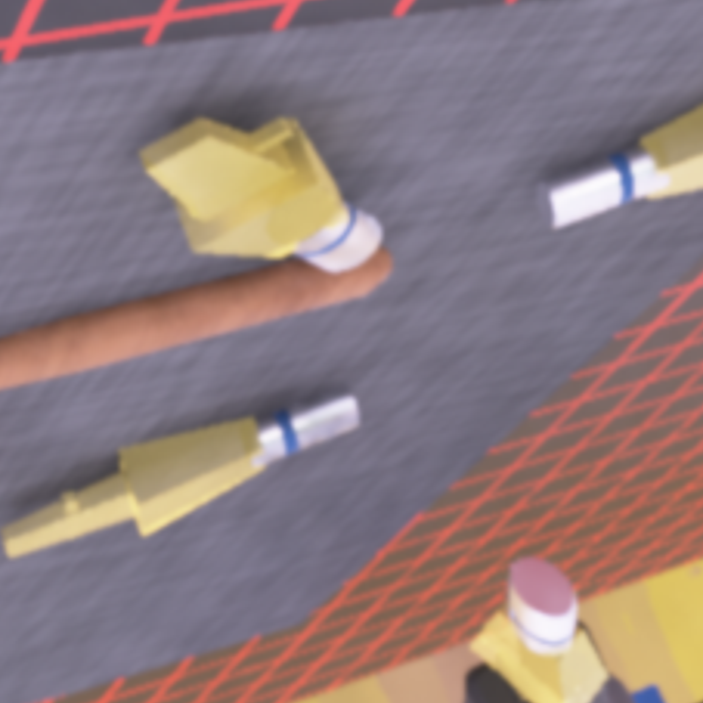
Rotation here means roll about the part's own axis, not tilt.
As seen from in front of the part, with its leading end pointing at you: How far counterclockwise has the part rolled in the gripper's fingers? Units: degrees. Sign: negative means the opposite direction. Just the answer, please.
27
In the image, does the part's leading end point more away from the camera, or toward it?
toward
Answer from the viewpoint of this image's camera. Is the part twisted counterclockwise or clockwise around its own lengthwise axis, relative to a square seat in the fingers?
counterclockwise
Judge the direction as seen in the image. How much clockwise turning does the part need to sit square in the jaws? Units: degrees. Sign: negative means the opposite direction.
27
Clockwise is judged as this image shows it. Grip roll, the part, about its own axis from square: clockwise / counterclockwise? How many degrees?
27° counterclockwise
